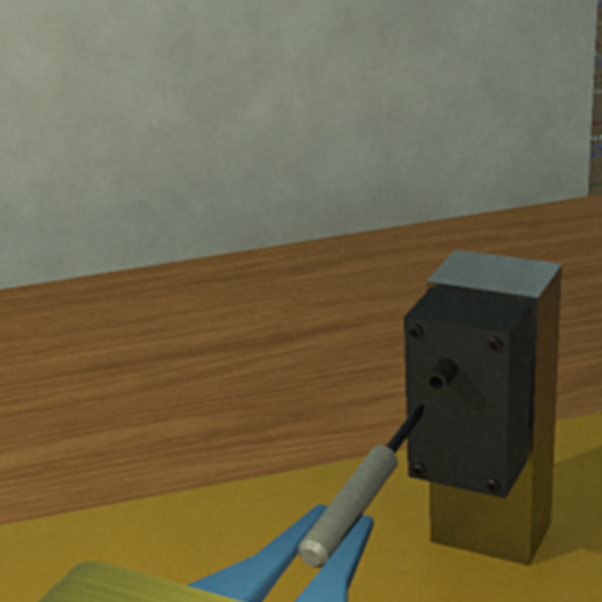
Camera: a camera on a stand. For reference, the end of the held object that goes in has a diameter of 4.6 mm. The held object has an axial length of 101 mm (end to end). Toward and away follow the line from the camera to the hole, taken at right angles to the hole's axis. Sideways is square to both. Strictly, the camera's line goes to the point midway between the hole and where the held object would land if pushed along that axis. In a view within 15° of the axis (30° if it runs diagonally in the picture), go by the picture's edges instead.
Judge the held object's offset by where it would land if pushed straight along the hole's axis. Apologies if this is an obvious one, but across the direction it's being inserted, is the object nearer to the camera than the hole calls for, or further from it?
further

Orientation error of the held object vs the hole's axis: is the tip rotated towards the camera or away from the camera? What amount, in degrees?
Towards, 0.7°

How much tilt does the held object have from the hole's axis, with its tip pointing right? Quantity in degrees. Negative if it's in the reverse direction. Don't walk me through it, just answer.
-0.6

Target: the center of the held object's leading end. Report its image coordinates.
(423, 404)

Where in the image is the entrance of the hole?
(436, 382)

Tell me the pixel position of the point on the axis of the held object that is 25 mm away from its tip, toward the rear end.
(399, 437)

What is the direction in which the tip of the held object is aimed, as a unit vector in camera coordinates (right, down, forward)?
[0.43, -0.44, 0.79]

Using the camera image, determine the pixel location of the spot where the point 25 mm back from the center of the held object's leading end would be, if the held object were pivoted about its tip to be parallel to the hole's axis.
(399, 436)

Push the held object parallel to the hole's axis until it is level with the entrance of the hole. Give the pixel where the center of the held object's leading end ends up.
(435, 389)
